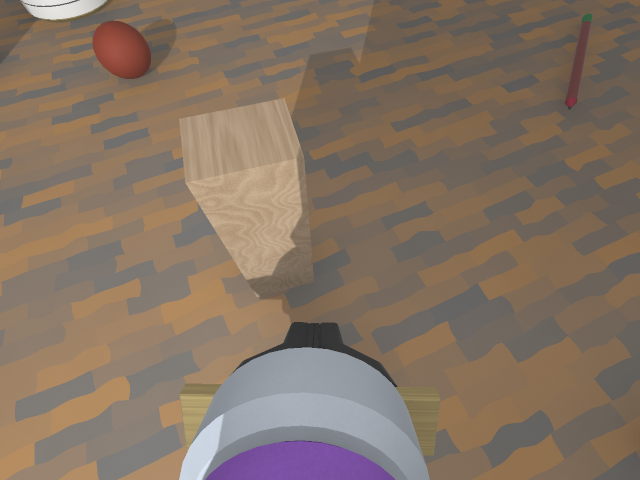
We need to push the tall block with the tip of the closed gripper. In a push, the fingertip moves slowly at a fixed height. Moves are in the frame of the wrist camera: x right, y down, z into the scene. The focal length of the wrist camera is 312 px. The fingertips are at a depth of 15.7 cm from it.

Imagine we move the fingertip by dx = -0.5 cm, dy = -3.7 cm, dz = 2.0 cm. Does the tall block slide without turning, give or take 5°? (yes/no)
no
